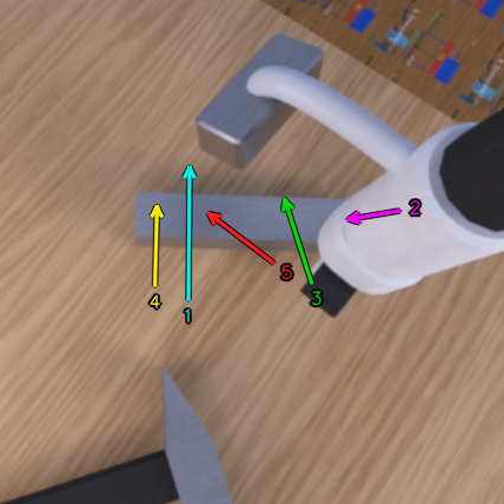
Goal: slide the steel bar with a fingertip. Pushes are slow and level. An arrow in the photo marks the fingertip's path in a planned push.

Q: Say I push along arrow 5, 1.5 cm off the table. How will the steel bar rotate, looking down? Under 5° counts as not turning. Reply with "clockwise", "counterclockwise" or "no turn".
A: clockwise
